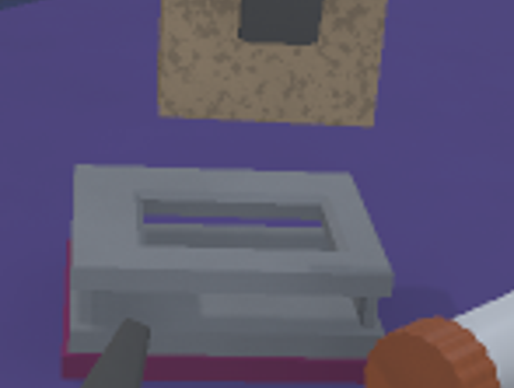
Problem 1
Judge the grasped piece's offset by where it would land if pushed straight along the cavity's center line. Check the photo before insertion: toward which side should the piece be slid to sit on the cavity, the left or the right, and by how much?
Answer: The left, 3 mm
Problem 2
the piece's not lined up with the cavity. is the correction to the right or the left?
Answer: to the left
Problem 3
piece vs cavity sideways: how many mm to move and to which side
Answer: 3 mm, left
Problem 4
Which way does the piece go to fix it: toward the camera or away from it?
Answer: Away from the camera, 21 mm.
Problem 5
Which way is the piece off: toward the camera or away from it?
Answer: Toward the camera, 21 mm.
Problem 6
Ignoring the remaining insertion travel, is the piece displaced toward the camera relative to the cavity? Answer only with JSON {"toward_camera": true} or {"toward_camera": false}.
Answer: {"toward_camera": true}
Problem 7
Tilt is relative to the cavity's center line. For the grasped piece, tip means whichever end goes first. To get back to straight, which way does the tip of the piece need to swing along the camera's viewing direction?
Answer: Away from the camera
